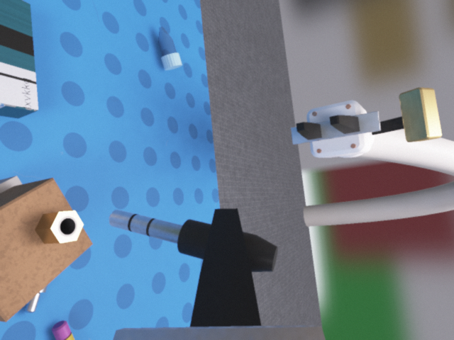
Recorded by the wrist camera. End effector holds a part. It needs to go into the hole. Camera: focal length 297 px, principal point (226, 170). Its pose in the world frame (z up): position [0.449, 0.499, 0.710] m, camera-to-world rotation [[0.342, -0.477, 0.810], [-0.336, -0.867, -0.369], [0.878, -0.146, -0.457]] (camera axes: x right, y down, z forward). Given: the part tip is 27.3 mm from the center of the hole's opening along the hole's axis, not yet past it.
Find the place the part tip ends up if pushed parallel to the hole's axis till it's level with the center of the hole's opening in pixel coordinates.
(66, 222)

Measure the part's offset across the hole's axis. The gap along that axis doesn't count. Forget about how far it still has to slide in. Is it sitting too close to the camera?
Yes

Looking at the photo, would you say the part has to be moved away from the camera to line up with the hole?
Yes

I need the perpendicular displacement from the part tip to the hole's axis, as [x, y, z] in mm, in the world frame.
[-0.4, -1.8, 0.0]

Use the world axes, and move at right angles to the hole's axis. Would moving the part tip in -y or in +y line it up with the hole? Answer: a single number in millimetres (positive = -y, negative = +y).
1.8

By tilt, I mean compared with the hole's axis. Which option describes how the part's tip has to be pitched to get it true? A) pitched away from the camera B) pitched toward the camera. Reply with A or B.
A

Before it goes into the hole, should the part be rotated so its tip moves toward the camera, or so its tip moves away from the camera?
It should be rotated so its tip moves away from the camera.

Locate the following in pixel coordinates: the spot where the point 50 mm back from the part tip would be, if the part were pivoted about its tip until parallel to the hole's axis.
(234, 204)

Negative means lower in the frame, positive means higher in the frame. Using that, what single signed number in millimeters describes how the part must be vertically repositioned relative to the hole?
-1.7 mm

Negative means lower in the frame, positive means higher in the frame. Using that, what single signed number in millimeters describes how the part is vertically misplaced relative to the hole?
+1.7 mm

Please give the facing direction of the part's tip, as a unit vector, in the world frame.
[0.01, 0.33, -0.94]

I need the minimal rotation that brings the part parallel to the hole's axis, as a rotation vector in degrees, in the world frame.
[-20, 1, 0]

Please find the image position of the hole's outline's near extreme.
(59, 227)

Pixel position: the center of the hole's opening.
(67, 226)

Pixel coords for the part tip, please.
(113, 217)

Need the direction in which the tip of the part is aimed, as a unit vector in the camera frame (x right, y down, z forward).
[-0.94, -0.16, 0.32]

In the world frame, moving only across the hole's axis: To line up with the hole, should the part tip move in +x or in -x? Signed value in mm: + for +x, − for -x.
-0.4
